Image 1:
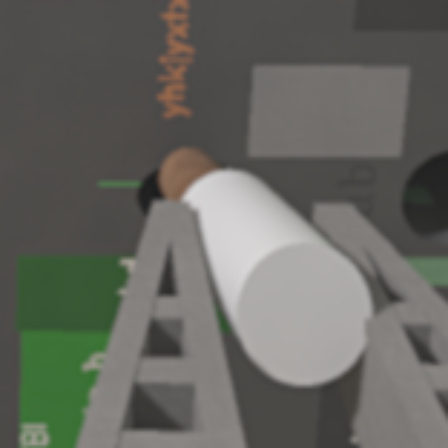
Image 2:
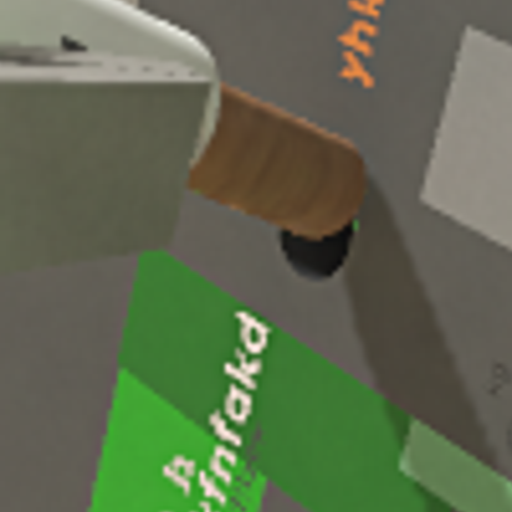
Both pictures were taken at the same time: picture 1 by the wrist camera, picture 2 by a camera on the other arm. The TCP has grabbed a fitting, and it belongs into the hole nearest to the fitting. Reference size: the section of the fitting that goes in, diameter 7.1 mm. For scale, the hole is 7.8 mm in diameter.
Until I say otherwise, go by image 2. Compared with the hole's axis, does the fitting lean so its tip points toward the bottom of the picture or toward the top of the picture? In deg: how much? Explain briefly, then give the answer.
Tip at (325, 188)
10 mm back along its center line: (233, 149)
If it were straight, that would be at (210, 192)
The difference has a component of 41.8 px toward the top of the picture
At about 15.38 px/mm, that's 41.8 / 15.38 = 2.7 mm
Its rear end leans asin(2.7 / 10) = 16° that way, so its tip points toward the bottom of the picture
Answer: 16° down

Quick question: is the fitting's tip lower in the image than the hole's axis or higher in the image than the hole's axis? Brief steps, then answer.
Tip at (325, 188), hole at (314, 225)
Gap along the axis ≈ 1.7 mm
Pushed straight in, it lands at (344, 187)
Its miss has a component of 36.5 px toward the top of the picture
Scale that way ≈ 14.44 px/mm
Offset = 36.5 / 14.44 = 2.5 mm
Answer: Higher

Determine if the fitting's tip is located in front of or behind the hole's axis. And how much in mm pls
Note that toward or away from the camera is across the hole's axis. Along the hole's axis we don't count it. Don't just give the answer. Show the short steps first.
Image 2: tip at (325, 188), hole at (314, 225)
Image 1: tip at (189, 178), hole at (169, 196)
Let g be the gap along the axis, d the offset away from image 2's camera, and s the offset downward in image 2
s ≈ -2.5 mm
In image 2 it looks -0.8 mm out along the axis: 0.75 g + 0.66 d + 0.01 s = -0.8
In image 1 it looks 2.7 mm across the axis (right is positive): -0.98 d + 0.18 s = 2.7
Solving: g = 1.8 mm, d = -3.2 mm
Answer: 3.2 mm in front

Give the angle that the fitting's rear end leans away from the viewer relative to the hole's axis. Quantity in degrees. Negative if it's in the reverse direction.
-11
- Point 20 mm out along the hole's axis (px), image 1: (194, 314)
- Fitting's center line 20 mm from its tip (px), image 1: (234, 231)
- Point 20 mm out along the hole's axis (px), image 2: (79, 237)
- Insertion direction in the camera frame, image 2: [0.84, -0.06, 0.54]
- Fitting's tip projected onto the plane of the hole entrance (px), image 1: (187, 169)

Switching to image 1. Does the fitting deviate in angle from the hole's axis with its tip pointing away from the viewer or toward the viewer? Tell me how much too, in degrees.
18° away

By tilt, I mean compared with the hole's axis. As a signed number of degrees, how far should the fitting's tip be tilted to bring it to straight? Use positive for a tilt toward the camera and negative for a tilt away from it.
+18°
